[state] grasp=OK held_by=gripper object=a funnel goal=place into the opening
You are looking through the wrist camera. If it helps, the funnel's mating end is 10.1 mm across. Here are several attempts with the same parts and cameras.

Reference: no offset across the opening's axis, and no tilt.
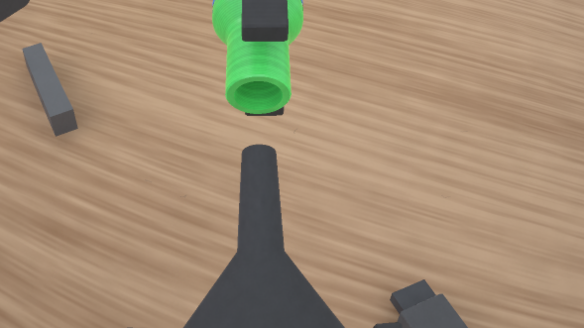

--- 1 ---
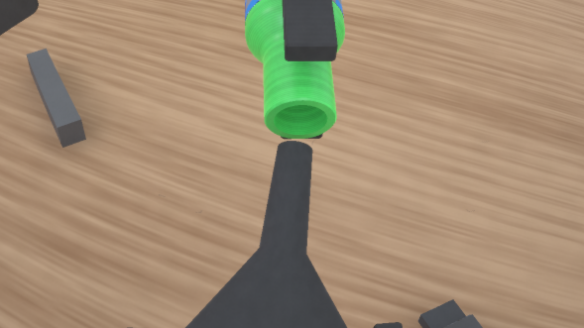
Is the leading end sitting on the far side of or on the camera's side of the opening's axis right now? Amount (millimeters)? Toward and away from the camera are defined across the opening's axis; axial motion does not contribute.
far side, 4.4 mm

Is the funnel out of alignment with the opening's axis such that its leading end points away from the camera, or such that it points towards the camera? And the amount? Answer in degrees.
towards, 3 degrees

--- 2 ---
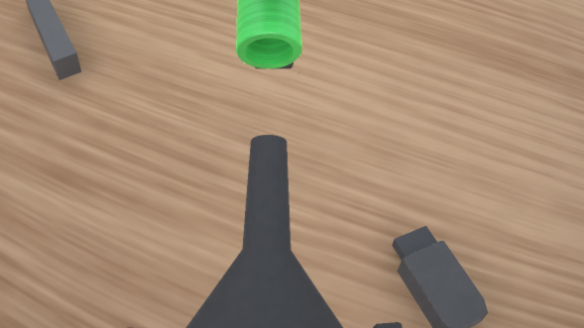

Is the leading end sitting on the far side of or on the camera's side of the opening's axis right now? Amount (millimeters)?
camera's side, 2.7 mm

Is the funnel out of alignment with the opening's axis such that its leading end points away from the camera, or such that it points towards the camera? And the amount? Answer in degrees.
towards, 1 degree

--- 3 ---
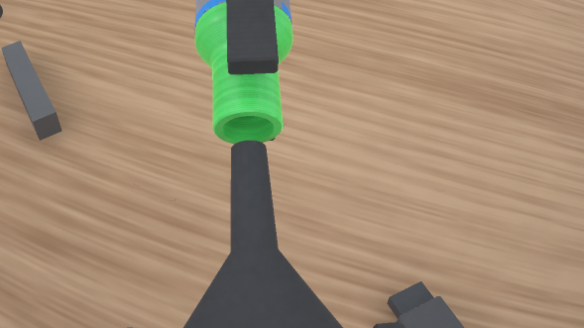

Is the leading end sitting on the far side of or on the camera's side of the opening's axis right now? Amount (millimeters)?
camera's side, 0.5 mm

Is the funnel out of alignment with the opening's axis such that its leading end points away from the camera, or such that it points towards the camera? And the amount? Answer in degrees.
0 degrees

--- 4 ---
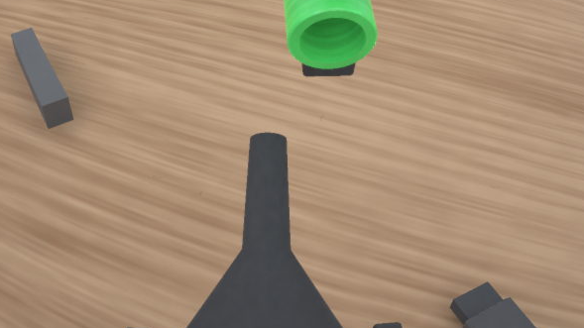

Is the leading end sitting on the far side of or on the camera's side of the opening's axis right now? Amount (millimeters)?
far side, 27.7 mm

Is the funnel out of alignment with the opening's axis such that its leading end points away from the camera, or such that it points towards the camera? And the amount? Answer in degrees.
towards, 10 degrees

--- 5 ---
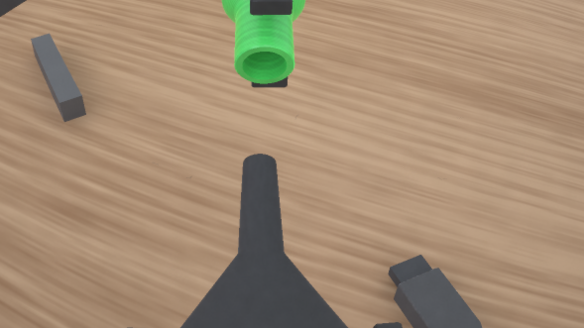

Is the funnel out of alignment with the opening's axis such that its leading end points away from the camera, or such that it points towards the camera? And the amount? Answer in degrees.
away, 7 degrees

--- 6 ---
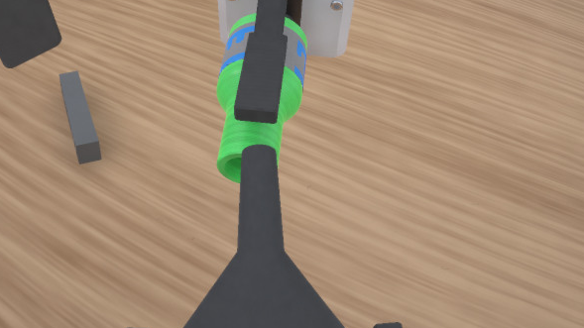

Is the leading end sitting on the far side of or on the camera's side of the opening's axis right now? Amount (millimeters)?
camera's side, 19.2 mm

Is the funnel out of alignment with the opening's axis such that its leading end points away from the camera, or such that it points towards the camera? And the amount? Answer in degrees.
towards, 3 degrees

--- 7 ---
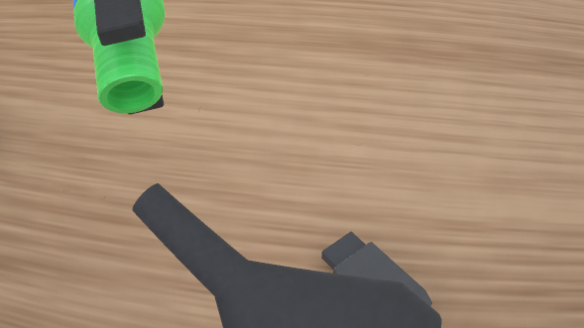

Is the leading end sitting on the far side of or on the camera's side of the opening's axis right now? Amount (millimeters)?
camera's side, 7.0 mm

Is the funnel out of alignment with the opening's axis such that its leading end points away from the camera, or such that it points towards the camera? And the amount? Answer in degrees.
towards, 5 degrees
